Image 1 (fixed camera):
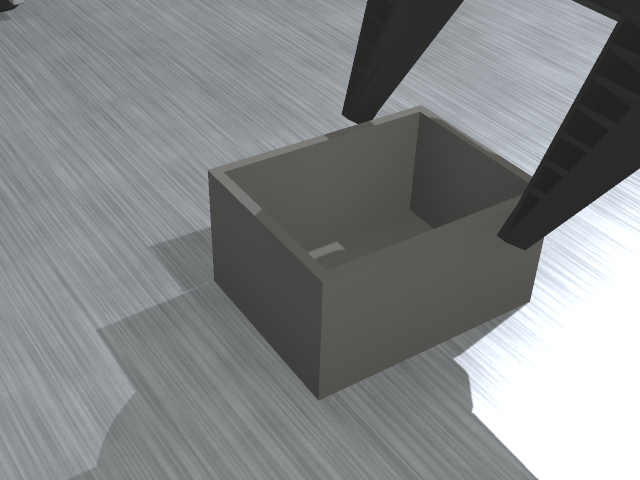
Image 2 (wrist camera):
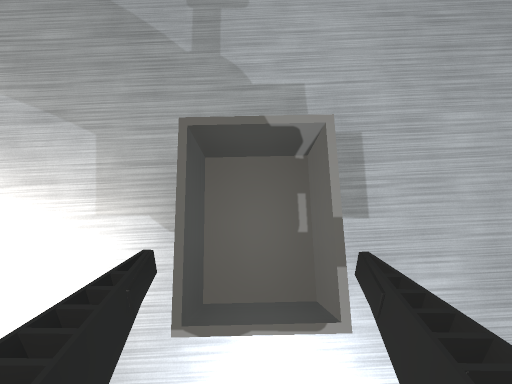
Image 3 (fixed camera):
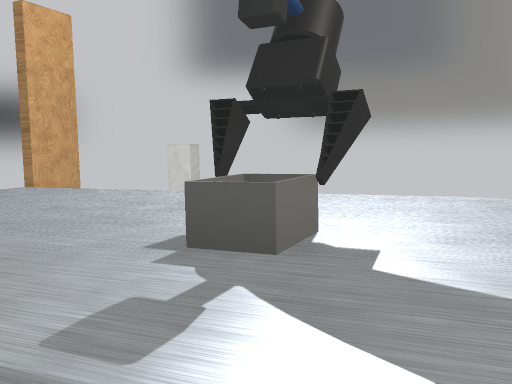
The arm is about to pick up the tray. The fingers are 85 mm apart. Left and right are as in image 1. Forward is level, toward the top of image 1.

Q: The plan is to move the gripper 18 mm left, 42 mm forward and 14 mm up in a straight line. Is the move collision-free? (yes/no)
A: no
